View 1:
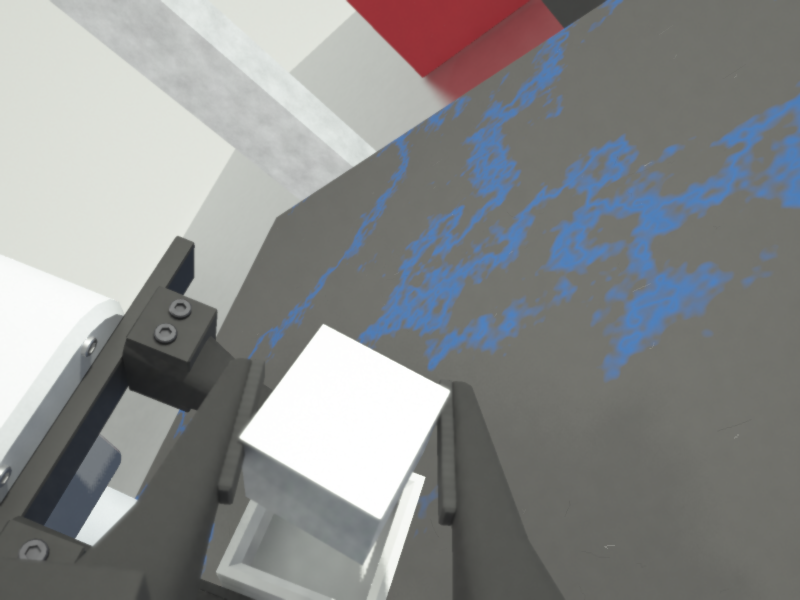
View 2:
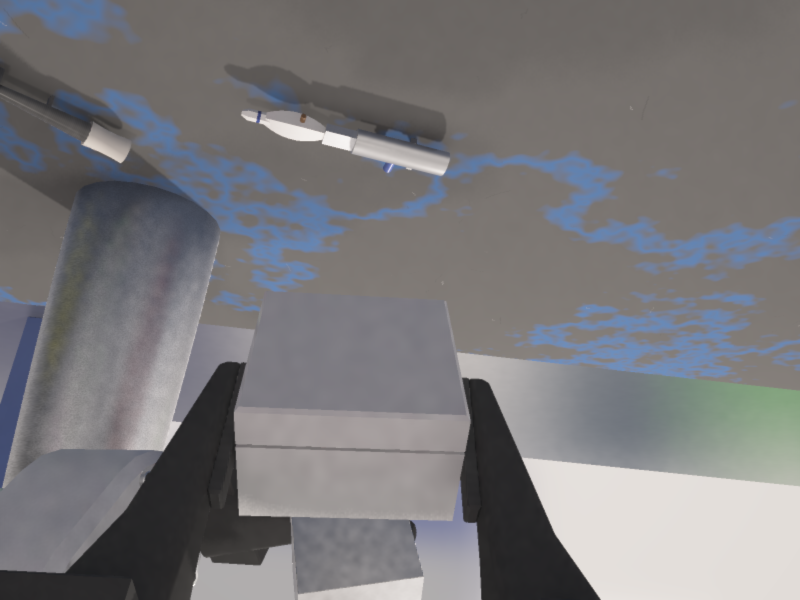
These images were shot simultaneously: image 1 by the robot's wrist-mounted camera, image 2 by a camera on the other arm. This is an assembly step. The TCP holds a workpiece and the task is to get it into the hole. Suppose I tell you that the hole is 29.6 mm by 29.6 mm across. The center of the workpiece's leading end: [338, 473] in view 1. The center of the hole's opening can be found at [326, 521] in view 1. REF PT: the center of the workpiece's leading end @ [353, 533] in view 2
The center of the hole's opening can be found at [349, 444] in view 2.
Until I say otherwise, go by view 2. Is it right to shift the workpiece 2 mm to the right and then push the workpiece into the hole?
No. That move goes the wrong way. Roll the workpiece 9 deg anticlockwise, as seen from its back end. Move the workpiece 2 mm to the left. Then guide it straight in.
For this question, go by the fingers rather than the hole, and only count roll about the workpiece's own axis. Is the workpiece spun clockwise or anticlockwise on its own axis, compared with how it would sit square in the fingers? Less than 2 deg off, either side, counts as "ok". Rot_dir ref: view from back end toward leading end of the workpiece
clockwise
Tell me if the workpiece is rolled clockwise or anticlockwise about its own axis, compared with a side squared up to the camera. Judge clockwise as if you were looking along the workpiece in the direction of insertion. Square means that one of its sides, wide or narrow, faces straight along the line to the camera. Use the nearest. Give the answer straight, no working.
clockwise
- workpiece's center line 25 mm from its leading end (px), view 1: [348, 420]
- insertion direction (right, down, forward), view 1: [-0.11, 0.57, 0.82]
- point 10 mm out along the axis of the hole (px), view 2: [346, 479]
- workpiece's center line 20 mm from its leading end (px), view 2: [351, 588]
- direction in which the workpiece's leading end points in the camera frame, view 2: [0.06, -0.84, -0.53]
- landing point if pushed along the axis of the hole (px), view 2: [360, 440]
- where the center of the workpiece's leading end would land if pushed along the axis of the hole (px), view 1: [333, 514]
